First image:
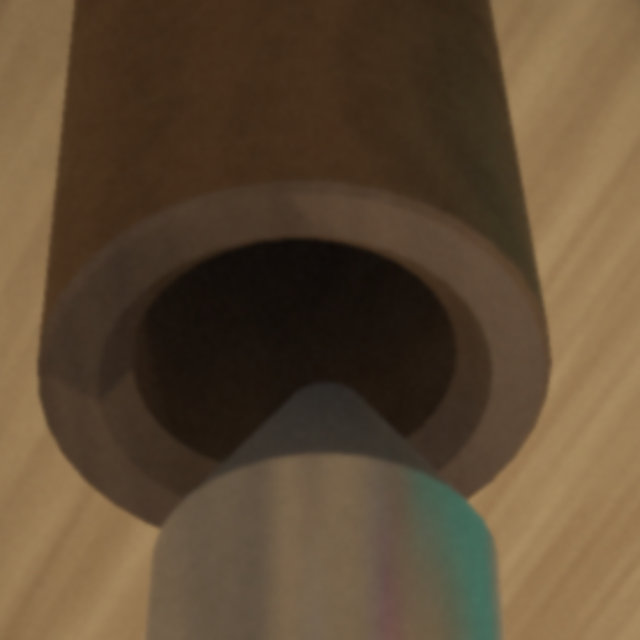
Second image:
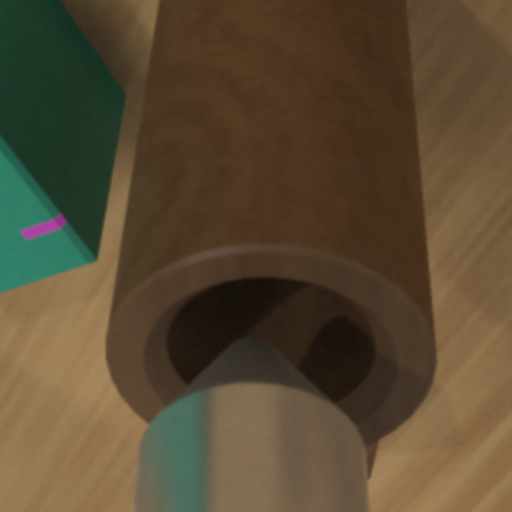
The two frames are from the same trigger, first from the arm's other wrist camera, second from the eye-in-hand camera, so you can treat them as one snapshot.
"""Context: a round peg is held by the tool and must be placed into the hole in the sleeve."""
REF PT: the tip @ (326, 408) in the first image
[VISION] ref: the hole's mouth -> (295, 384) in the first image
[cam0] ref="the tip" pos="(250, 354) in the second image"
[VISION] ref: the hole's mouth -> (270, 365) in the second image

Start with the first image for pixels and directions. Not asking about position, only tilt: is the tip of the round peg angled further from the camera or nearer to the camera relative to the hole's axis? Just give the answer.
nearer

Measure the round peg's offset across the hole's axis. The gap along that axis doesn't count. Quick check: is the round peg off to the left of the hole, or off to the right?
It's off to the right.

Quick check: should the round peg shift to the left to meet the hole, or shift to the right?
It should shift to the left.

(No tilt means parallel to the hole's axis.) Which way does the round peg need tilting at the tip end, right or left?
Left

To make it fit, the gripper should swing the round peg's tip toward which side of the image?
Left

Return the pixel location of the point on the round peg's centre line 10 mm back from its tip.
(325, 576)

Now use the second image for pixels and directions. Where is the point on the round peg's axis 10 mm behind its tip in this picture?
(251, 463)

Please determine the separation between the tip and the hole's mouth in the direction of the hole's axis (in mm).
0 mm

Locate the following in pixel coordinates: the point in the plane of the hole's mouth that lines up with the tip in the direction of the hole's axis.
(250, 351)

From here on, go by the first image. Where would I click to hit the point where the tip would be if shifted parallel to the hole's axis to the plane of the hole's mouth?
(326, 404)

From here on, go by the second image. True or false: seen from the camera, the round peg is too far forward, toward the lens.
True

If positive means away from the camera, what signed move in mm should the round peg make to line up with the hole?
+1 mm

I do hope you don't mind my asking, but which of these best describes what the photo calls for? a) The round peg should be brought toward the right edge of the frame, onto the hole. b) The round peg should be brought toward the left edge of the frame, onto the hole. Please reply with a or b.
a
